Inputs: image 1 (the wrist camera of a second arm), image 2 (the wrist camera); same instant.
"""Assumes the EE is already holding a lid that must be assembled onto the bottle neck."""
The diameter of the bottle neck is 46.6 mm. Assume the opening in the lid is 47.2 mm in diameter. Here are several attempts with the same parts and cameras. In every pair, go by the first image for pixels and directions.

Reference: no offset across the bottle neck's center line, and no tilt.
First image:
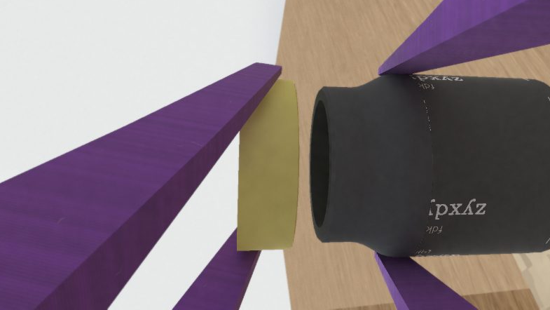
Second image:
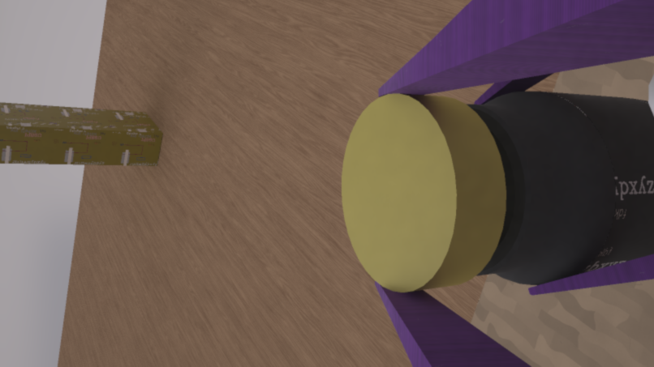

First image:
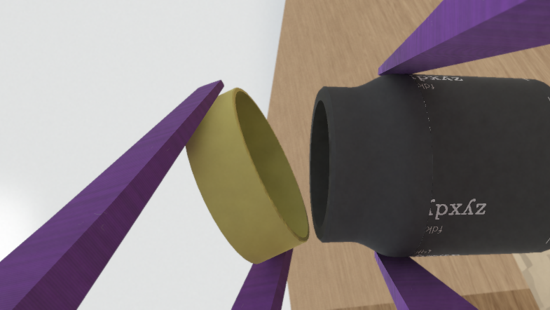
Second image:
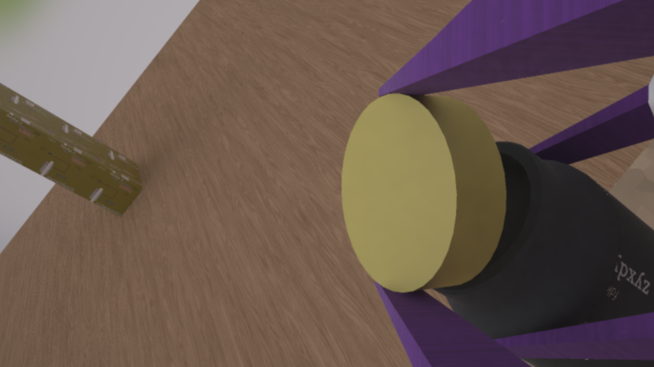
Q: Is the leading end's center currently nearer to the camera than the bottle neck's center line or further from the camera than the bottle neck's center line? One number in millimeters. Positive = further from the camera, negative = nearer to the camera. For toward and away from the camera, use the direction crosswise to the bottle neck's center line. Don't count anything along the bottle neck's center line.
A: +0.2

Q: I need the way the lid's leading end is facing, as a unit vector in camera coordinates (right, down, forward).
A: [0.91, -0.42, -0.03]

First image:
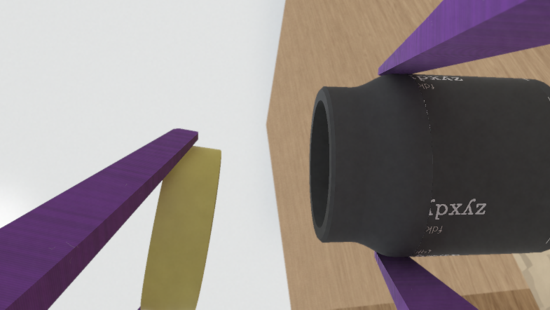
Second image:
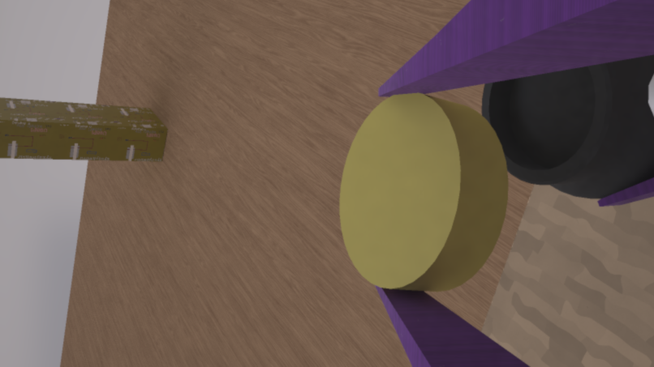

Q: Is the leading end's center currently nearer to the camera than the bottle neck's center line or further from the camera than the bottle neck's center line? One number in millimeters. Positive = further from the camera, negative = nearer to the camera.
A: +16.8

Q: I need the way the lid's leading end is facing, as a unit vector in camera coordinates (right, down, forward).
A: [0.95, 0.17, 0.26]

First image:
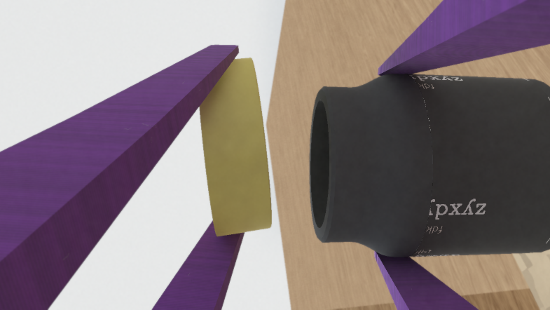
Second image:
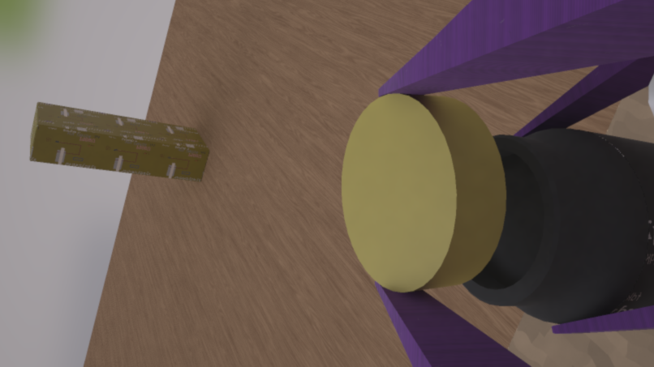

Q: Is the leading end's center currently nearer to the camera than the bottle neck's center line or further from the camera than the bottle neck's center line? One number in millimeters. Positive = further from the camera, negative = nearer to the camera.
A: -1.2

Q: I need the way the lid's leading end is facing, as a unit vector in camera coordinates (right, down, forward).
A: [0.97, -0.11, 0.22]
